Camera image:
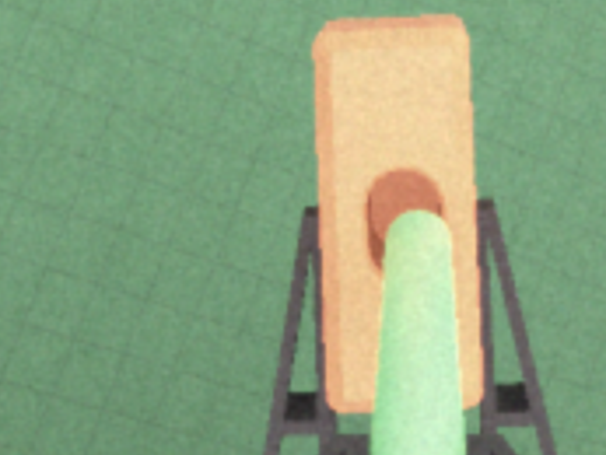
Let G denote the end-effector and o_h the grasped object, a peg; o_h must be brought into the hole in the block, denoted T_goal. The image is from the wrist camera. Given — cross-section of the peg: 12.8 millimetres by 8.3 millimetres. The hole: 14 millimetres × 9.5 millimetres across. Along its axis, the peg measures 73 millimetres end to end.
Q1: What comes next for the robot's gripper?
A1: Swing the peg's back end 3° toward the top of the picture, pivoting on its tip. Turn it 3° anticlockwise, as seen from its back end. Move the peg 2 mm to the left and 4 mm toward the top of the picture. Then slide it straight in.
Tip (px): (418,261)
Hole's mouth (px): (404,225)
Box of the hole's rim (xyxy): [366, 170, 442, 281]
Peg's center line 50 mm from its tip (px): (417,429)
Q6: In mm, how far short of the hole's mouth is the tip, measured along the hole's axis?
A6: Hard to tell from nearly end-on: about 0 to 5 mm. A look from the side would settle it.
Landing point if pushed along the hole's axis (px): (418,257)
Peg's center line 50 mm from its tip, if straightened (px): (418,401)
